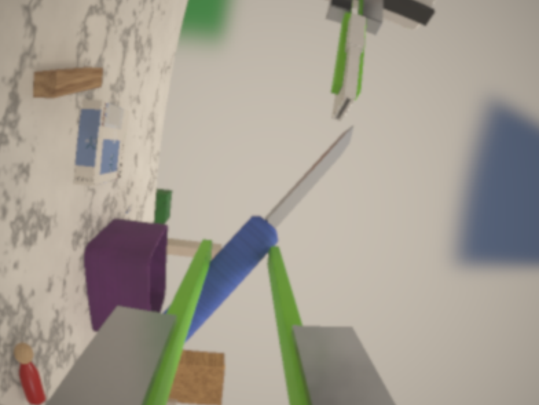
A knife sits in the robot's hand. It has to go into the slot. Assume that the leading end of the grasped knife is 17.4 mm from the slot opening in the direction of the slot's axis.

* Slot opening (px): (342, 109)
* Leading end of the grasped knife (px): (351, 134)
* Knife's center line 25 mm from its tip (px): (321, 167)
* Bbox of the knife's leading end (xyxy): [348, 125, 353, 143]
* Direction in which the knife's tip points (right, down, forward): [0.66, -0.72, 0.19]
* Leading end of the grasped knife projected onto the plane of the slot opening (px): (354, 107)
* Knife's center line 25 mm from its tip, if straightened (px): (344, 179)
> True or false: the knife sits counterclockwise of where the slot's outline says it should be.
True.
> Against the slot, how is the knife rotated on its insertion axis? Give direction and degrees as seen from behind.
Anticlockwise 13°
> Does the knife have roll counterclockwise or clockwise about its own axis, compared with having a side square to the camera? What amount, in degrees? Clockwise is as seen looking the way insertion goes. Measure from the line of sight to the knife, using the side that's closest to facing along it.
16° counterclockwise
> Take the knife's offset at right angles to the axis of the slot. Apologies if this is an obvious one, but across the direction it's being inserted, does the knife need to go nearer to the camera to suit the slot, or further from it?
further
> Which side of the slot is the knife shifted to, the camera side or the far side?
The camera side, 3.2 mm.
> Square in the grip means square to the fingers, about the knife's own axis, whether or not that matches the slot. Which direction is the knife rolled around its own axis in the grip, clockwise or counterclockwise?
Counterclockwise
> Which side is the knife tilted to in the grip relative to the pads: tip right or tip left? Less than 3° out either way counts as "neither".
Right
